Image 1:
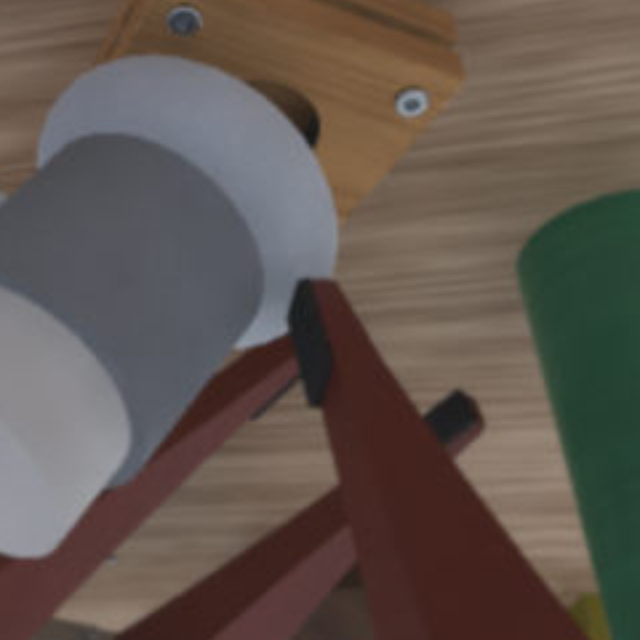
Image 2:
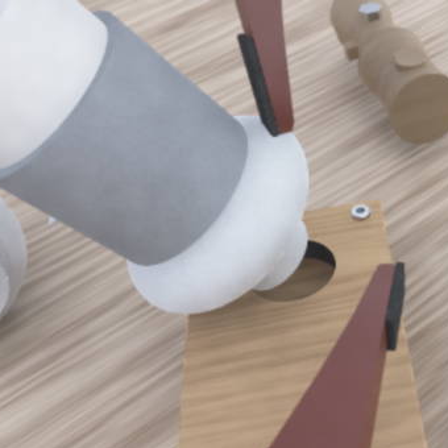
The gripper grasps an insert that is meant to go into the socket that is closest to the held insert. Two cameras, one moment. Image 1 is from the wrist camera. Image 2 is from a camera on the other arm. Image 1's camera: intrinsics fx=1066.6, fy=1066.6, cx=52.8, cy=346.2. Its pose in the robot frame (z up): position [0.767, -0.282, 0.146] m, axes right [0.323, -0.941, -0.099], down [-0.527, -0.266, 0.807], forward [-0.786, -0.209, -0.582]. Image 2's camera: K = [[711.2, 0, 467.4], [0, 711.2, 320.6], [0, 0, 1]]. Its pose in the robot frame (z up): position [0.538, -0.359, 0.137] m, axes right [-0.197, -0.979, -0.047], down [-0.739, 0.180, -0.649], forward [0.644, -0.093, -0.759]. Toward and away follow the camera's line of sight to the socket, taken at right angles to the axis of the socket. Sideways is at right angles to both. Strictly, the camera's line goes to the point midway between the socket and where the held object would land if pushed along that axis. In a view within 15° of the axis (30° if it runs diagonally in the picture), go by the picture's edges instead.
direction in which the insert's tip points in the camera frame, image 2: [0.50, 0.42, 0.76]
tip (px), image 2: (276, 254)
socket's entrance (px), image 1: (251, 132)
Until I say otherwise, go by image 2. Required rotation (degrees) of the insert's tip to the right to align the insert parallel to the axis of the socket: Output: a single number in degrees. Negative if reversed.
-29
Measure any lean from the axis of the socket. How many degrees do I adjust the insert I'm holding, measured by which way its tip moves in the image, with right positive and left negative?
-29°
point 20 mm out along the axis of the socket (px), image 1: (253, 228)
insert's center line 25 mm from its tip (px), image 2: (190, 194)
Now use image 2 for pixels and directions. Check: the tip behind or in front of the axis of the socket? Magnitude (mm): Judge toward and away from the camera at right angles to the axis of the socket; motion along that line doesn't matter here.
1.4 mm behind
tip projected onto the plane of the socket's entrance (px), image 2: (281, 268)
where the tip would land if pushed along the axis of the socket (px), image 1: (239, 123)
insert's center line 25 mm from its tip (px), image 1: (154, 237)
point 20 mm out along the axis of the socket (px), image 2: (270, 204)
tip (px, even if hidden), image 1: (239, 144)
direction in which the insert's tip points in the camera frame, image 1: [0.57, -0.62, 0.54]
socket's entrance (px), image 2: (292, 269)
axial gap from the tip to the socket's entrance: 4.7 mm
